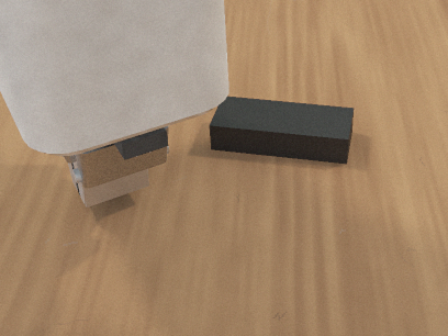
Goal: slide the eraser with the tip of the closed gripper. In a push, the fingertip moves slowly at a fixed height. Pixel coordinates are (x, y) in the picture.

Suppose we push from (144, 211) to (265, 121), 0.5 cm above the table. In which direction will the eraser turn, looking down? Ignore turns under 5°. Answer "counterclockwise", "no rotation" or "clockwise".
clockwise

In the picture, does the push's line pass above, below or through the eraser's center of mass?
Above it

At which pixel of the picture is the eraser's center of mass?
(282, 128)
